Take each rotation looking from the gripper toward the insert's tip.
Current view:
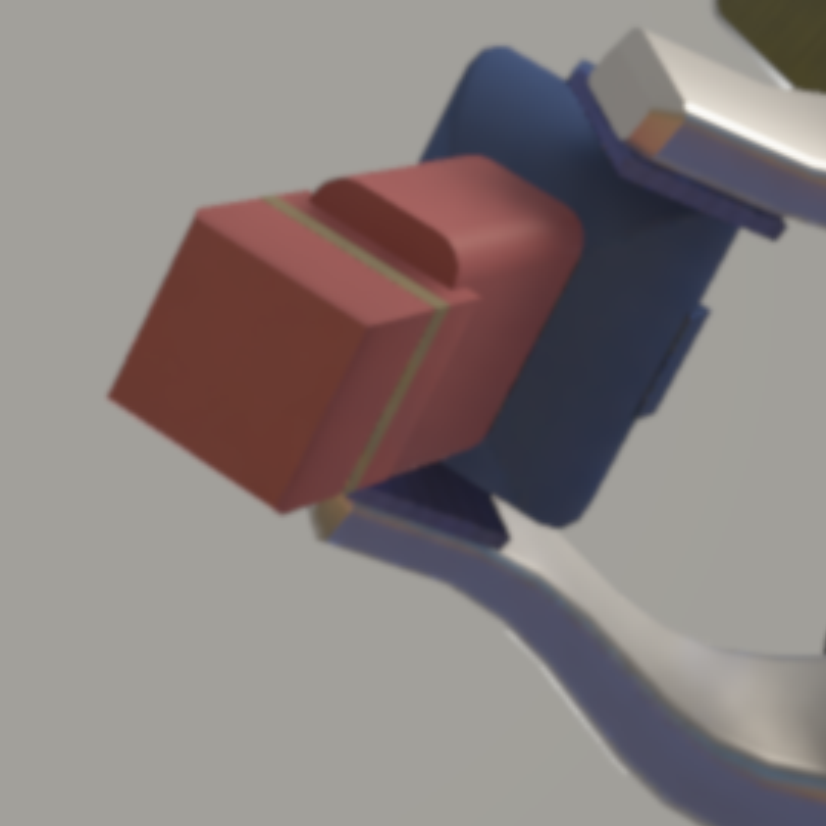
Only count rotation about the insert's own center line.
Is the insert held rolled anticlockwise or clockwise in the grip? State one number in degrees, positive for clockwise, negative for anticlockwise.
13
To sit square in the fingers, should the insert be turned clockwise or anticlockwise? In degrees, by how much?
anticlockwise, 13 degrees
